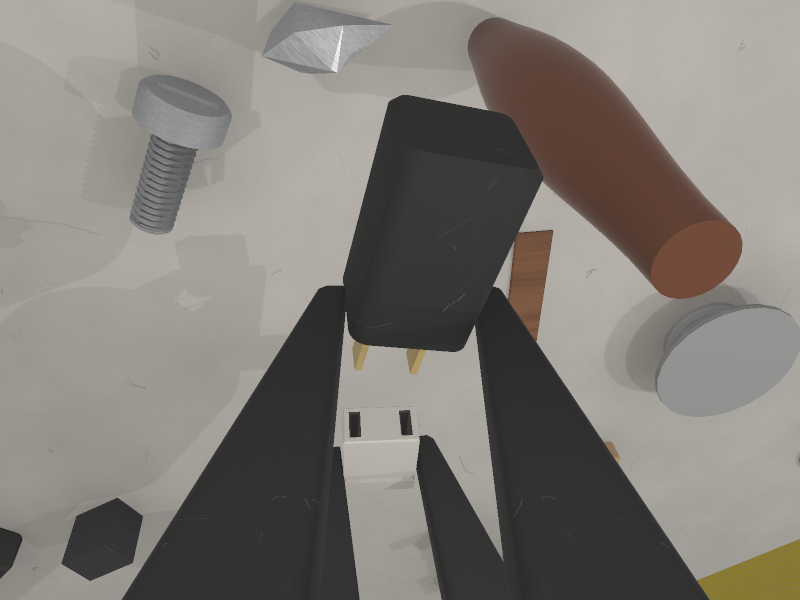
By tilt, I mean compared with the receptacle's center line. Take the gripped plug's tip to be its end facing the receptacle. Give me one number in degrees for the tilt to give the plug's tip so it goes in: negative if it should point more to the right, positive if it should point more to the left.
-11°
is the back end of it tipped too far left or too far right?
right
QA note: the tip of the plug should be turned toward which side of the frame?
Right
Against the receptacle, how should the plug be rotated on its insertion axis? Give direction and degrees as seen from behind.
Clockwise 3°
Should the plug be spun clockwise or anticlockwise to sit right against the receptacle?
clockwise
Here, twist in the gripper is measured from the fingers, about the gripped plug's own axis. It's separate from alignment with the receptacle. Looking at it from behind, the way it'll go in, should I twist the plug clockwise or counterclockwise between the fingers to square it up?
clockwise
